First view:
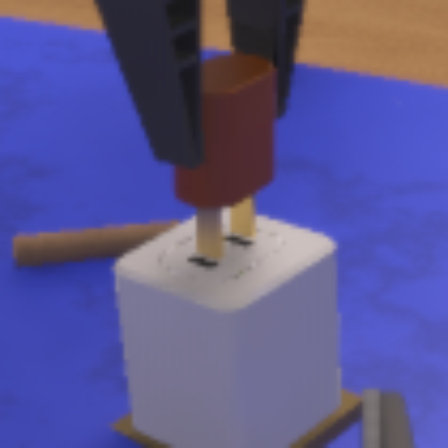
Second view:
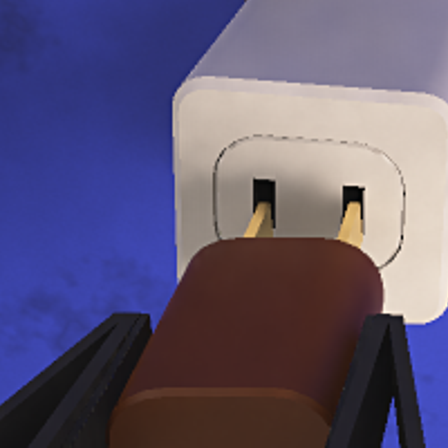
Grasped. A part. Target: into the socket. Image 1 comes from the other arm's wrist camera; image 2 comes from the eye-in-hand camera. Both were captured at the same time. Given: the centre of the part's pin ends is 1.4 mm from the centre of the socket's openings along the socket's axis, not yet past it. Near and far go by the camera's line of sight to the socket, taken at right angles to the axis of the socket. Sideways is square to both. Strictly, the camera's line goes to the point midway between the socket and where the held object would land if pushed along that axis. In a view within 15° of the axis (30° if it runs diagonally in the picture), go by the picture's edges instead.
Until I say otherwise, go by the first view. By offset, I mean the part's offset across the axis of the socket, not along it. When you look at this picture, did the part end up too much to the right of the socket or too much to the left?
right

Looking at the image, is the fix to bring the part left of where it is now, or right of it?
The fix is to bring it left.

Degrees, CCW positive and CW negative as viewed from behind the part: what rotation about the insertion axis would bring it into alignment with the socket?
-4.5°

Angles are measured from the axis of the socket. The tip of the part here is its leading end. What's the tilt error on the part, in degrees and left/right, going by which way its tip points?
2.4° left

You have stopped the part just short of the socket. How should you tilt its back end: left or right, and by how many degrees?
Left, 2.4°

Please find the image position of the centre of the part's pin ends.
(227, 245)

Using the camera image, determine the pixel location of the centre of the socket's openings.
(221, 251)

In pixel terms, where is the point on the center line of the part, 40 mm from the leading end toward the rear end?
(222, 83)

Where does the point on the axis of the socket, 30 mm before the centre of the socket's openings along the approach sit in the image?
(211, 131)

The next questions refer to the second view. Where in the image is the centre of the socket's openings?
(308, 206)

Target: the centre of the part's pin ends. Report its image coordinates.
(311, 220)

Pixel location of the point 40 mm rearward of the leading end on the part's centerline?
(230, 434)

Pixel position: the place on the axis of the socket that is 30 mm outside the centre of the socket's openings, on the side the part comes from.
(246, 344)

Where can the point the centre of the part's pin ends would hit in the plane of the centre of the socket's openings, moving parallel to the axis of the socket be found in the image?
(314, 214)

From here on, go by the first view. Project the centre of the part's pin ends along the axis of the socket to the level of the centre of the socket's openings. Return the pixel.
(227, 251)
